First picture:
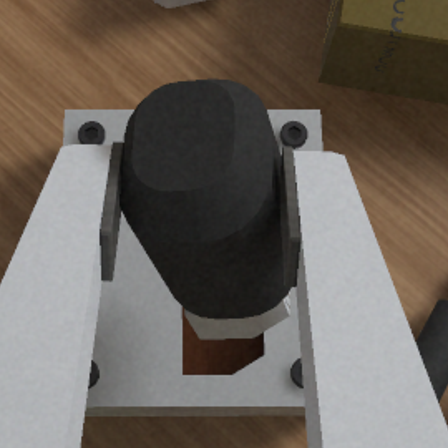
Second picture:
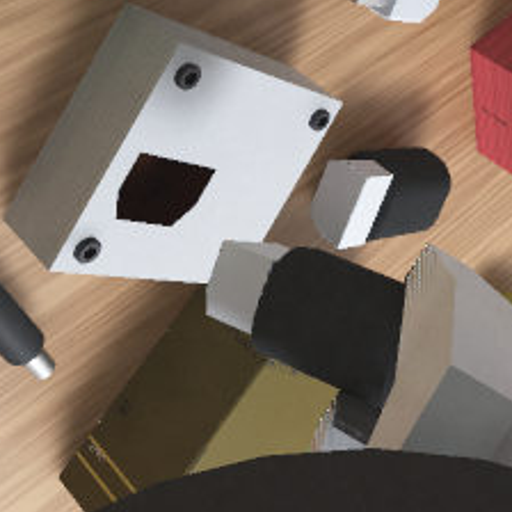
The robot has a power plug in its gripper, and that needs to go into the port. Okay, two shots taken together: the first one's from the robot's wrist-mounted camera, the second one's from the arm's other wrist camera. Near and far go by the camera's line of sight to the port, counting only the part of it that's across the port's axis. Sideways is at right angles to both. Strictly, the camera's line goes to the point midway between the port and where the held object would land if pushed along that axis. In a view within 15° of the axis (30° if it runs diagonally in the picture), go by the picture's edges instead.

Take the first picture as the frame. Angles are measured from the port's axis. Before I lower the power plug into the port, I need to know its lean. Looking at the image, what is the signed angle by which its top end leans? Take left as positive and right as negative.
14°
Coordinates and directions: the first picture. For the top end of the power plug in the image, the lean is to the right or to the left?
left
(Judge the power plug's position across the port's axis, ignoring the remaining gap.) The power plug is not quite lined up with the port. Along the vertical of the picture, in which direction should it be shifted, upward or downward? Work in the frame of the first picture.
Downward
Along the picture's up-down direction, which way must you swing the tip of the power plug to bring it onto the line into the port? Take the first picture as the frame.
Upward
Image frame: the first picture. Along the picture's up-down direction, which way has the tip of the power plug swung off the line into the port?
Downward
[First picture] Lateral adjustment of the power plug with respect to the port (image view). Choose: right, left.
Left
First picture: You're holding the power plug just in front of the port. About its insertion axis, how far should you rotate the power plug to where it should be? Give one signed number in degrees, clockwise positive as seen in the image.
-2°
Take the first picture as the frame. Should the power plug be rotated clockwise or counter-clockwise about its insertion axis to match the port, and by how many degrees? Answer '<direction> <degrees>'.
counter-clockwise 2
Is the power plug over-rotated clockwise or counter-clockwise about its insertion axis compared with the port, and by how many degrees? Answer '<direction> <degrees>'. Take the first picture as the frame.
clockwise 2
